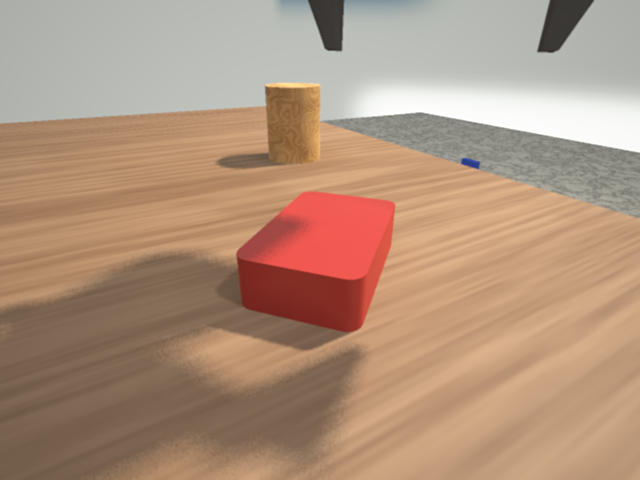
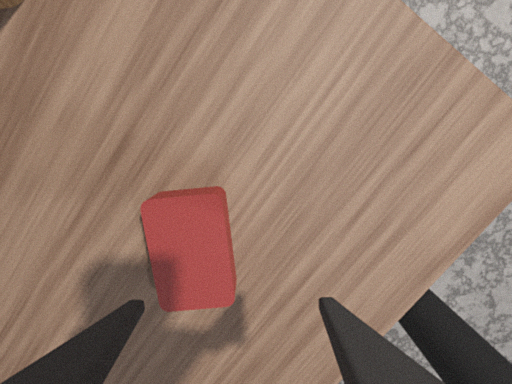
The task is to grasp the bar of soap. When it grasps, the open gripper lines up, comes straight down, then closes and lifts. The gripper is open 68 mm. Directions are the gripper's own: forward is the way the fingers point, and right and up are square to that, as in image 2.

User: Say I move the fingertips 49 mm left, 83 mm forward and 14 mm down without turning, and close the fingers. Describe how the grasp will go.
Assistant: A finger hits the bar of soap on the way in.

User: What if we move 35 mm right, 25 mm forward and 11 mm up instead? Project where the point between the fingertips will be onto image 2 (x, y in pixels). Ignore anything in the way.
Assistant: (310, 249)

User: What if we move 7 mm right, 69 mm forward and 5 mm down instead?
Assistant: (251, 243)

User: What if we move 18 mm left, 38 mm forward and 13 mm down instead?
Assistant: (205, 282)

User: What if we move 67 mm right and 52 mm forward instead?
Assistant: (354, 246)

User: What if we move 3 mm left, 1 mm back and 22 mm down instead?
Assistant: (226, 354)

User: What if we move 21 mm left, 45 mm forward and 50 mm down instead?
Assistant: (204, 331)

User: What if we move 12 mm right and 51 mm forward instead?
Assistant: (259, 248)
